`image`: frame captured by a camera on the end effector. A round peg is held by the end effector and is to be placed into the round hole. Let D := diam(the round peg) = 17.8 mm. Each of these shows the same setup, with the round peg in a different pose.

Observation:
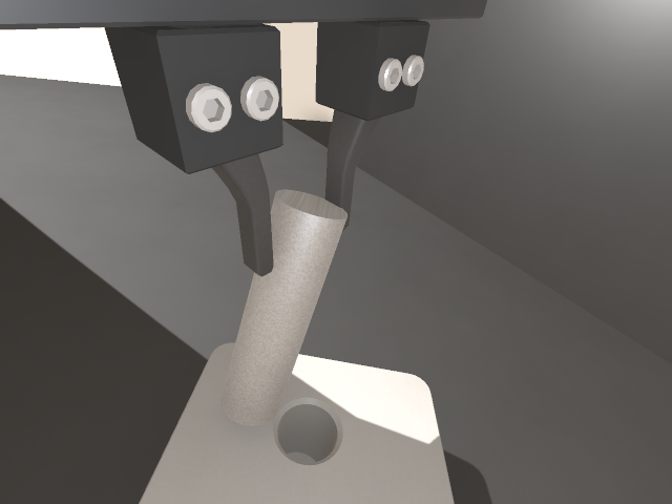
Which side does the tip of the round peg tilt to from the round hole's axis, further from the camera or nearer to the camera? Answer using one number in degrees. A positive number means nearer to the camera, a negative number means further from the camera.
+9
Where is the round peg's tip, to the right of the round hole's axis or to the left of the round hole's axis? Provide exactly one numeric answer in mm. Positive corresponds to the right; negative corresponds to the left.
-18
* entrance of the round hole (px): [308, 428]
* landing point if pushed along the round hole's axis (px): [250, 404]

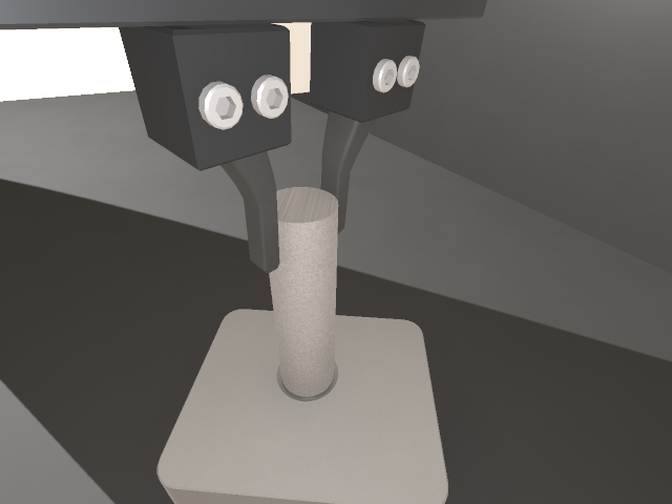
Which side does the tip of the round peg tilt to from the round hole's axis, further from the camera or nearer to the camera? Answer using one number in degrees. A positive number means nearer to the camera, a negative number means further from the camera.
0
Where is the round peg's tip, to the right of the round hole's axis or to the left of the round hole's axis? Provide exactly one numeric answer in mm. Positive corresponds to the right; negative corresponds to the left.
0
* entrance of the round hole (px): [307, 372]
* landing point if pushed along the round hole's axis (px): [307, 372]

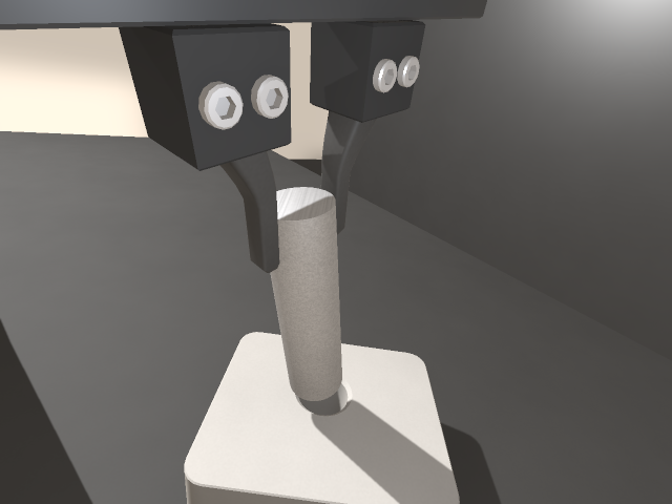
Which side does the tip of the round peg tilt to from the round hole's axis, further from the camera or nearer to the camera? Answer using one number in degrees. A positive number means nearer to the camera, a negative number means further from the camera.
-9
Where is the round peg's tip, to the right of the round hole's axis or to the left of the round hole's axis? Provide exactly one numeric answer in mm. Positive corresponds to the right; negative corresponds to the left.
-3
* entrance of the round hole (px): [323, 391]
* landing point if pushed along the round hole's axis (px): [312, 401]

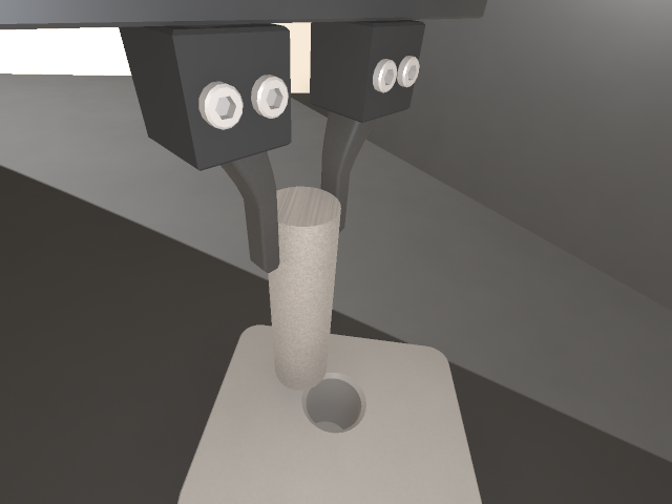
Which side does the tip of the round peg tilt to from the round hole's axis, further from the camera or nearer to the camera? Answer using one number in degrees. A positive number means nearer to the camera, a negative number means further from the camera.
-3
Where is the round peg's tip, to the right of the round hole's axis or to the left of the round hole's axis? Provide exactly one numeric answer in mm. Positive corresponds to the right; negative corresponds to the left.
-12
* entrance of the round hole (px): [334, 400]
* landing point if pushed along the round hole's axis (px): [301, 368]

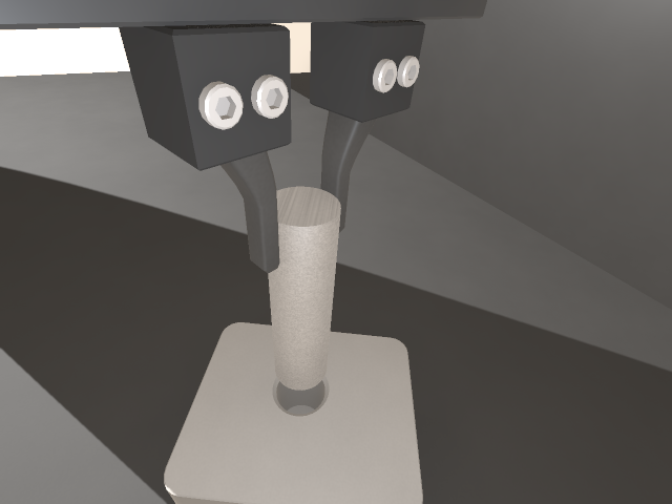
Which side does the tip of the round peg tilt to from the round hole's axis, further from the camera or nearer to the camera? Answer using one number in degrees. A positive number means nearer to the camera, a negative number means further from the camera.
0
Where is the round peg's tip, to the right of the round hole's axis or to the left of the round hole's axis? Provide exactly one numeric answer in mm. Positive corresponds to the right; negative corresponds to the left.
0
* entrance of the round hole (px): [300, 388]
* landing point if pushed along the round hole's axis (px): [300, 388]

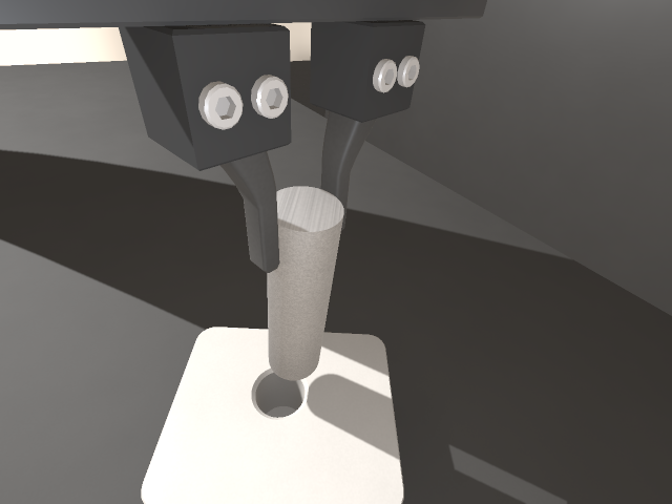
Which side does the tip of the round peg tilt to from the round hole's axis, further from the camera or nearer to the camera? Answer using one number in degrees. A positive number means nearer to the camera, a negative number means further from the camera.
-3
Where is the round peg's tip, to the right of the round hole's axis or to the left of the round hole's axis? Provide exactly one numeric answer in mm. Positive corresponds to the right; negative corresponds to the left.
+5
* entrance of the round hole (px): [280, 391]
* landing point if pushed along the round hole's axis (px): [293, 379]

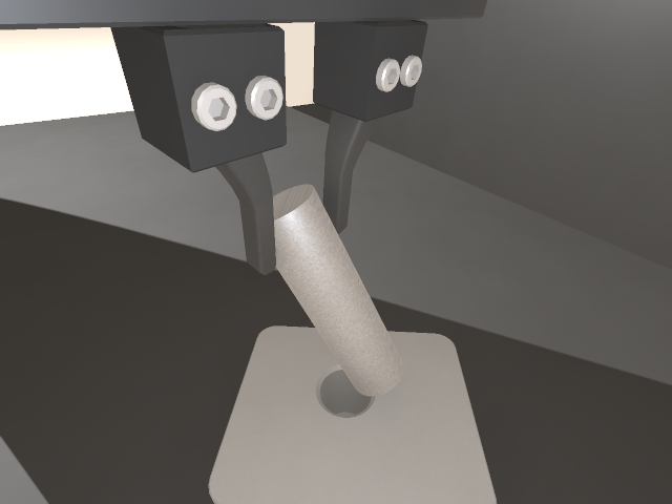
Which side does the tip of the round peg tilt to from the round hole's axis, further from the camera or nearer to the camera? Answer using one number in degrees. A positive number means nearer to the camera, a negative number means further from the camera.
0
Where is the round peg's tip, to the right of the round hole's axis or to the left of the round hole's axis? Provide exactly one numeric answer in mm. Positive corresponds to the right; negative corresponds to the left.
+10
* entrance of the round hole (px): [345, 388]
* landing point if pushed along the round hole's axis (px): [375, 391]

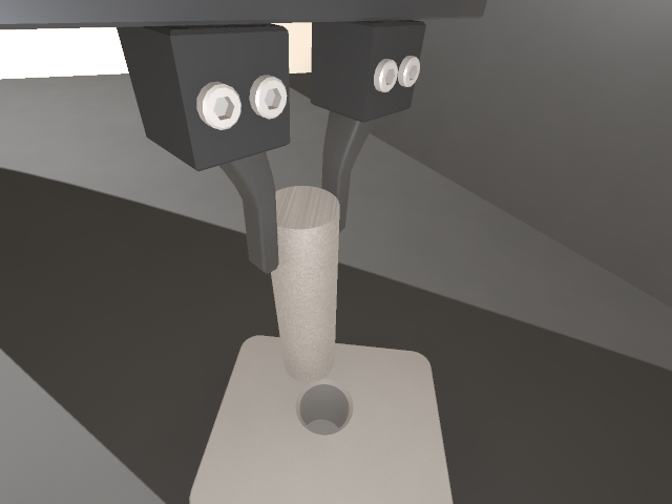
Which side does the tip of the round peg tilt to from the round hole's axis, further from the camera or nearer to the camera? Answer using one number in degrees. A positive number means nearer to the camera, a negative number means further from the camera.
-3
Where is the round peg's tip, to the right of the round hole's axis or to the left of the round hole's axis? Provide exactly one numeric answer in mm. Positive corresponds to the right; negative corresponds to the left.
-6
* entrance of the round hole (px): [324, 405]
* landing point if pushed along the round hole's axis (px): [308, 383]
